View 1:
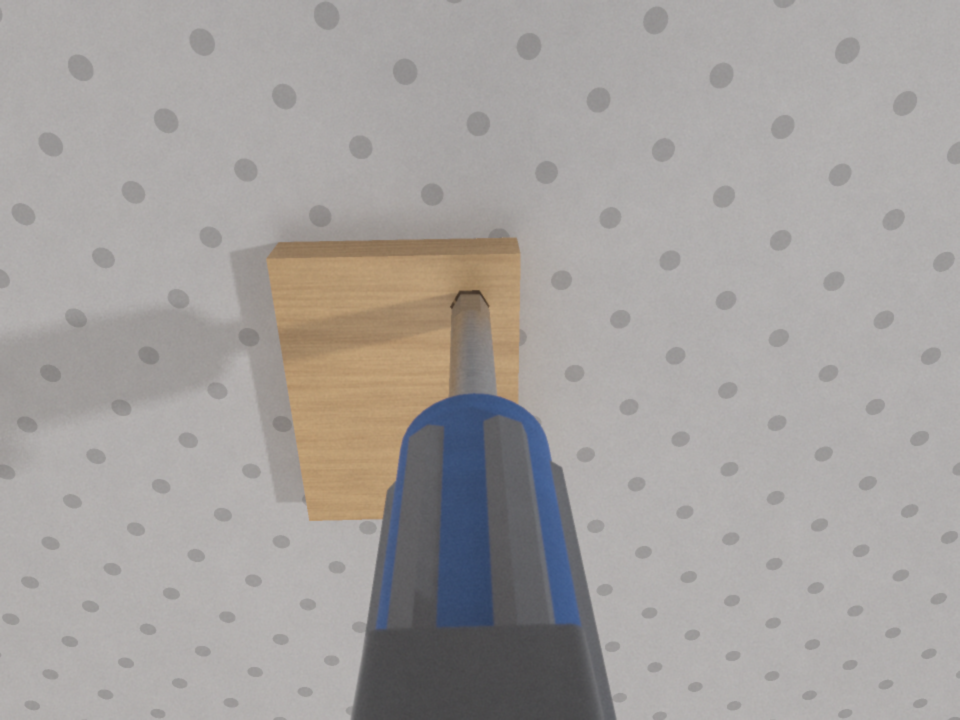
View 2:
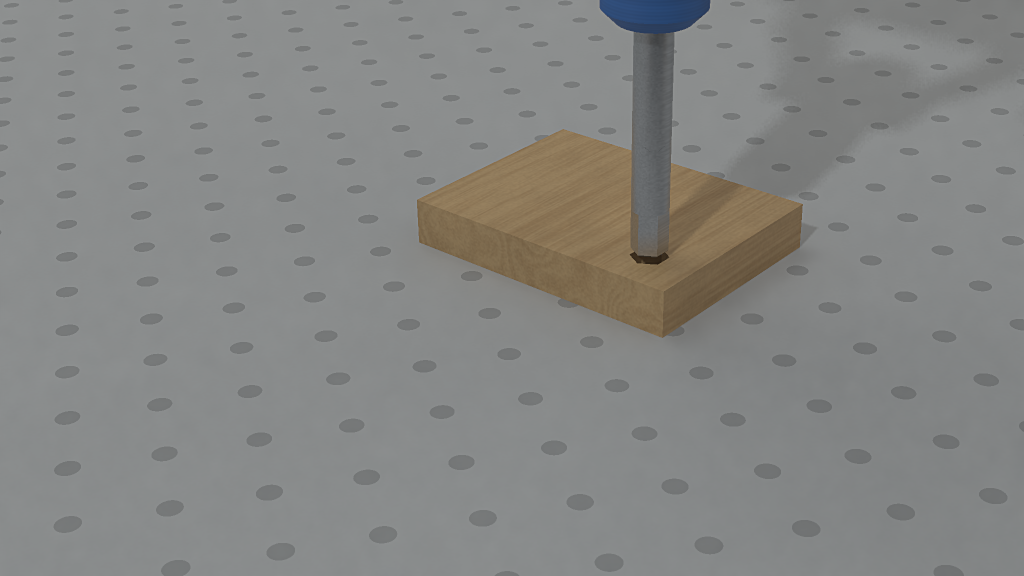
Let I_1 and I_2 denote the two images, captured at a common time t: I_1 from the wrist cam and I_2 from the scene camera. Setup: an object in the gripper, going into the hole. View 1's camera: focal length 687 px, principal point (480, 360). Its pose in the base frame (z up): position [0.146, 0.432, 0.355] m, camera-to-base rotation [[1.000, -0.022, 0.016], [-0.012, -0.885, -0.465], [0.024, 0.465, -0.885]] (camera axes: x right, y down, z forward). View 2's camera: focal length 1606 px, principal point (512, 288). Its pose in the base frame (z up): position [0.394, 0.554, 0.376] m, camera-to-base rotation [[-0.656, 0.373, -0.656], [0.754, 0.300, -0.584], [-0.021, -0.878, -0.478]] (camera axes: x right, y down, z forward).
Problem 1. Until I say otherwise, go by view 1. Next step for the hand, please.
It's lined up and straight, so guide it straight in.
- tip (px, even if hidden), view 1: (470, 308)
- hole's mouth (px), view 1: (469, 306)
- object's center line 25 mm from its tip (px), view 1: (472, 363)
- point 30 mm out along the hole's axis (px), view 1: (471, 372)
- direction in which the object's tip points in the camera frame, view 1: [-0.02, -0.47, 0.88]
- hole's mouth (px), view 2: (649, 255)
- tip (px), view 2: (649, 250)
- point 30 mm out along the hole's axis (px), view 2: (652, 126)
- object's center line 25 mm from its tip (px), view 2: (651, 142)
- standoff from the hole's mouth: 1 mm
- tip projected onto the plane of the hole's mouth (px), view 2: (649, 256)
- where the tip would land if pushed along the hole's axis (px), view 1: (470, 306)
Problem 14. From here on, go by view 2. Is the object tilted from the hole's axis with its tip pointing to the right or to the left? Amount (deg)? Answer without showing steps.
0°
